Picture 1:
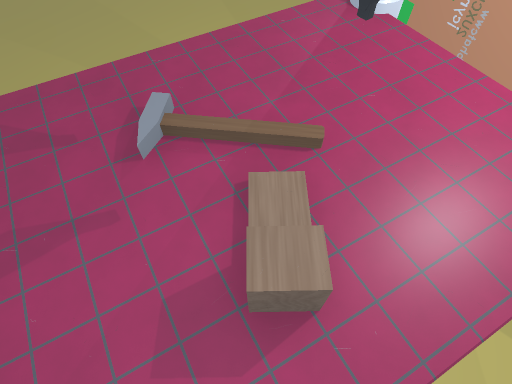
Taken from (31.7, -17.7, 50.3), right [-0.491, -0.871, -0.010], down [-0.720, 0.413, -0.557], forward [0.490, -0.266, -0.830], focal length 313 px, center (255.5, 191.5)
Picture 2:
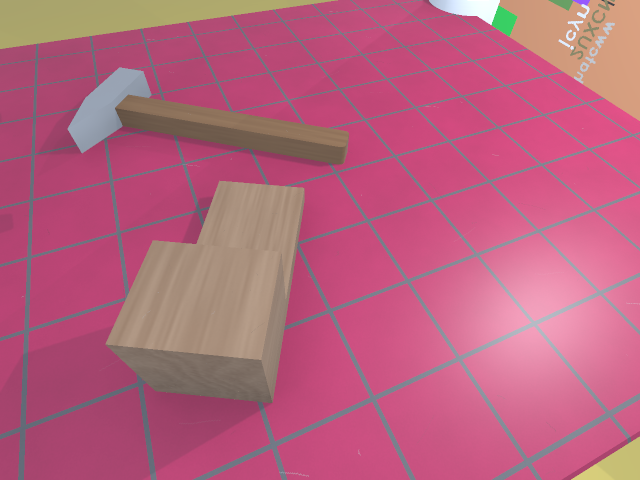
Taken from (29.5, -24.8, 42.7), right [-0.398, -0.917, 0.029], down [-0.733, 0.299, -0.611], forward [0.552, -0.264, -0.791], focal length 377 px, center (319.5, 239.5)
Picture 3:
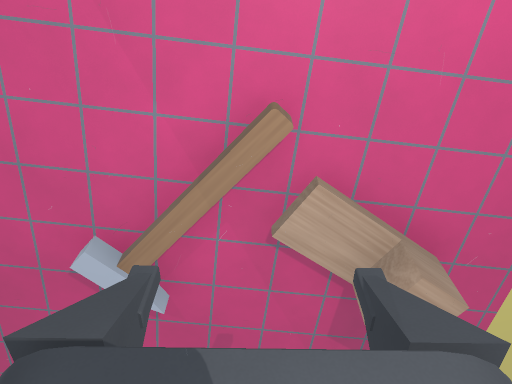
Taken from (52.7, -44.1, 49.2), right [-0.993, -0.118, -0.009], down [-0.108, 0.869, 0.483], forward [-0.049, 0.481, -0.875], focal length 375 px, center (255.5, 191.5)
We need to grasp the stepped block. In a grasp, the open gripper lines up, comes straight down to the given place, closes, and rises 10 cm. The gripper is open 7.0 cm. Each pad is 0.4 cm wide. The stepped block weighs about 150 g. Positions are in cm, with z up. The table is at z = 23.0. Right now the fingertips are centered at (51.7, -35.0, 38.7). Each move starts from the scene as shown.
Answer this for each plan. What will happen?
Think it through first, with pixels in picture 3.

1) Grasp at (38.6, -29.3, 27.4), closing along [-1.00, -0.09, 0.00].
Open fingertips: (380, 244) and (478, 247)
Their height above the table: 4.4 cm
Way in: clear.
Between the pads: nothing. They close 1.5 cm to the side of it.
Answer: The fingers miss it, and close on air.

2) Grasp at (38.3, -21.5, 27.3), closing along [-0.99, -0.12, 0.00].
Open fingertips: (357, 320) and (442, 321)
Their height above the table: 4.3 cm
Way in: clear.
The fingers overlap it by 1.7 cm from their tips.
They meet a corner or a slope.
That's too steep for friction to hold.
Answer: It slips out as the fingers close.

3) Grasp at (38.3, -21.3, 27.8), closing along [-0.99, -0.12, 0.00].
Open fingertips: (358, 327) and (444, 328)
Their height above the table: 4.8 cm
Way in: clear.
The fingers overlap it by 1.1 cm from their tips.
They meet a corner or a slope.
That's too steep for friction to hold.
Answer: It slips out as the fingers close.

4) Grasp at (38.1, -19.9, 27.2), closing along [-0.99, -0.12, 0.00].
Open fingertips: (354, 334) and (437, 334)
Their height above the table: 4.2 cm
Way in: clear.
The fingers overlap it by 1.7 cm from their tips.
They meet a corner or a slope.
That's too steep for friction to hold.
Answer: It slips out as the fingers close.

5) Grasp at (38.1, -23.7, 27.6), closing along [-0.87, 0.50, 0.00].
Open fingertips: (380, 284) and (441, 323)
Their height above the table: 4.6 cm
Way in: clear.
The fingers overlap it by 1.4 cm from their tips.
Width at the pads: 4.8 cm
Once gripped, the pads press on it head-on.
Weight: about 150 g
Center of mass: (382, 272), 2.1 cm horizontally from the middle of where it's gripped
The pads can hold that.
Answer: It's held firmly, and lifts cleanly.

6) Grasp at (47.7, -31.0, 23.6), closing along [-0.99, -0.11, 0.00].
Open fingertips: (257, 185) and (348, 186)
Their height above the table: 0.6 cm
Way in: clear.
The fingers overlap it by 0.8 cm from their tips.
They meet a corner or a slope.
That's too steep for friction to hold.
Answer: It slips out as the fingers close.
